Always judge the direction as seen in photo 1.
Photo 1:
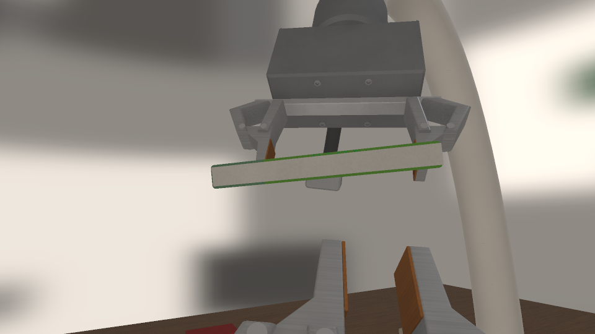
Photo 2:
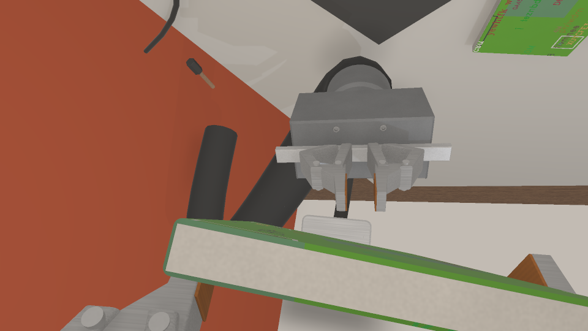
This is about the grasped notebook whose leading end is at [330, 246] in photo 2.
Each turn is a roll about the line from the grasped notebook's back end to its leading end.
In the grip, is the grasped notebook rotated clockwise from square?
no

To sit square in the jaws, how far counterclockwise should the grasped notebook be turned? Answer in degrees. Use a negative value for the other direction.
-7
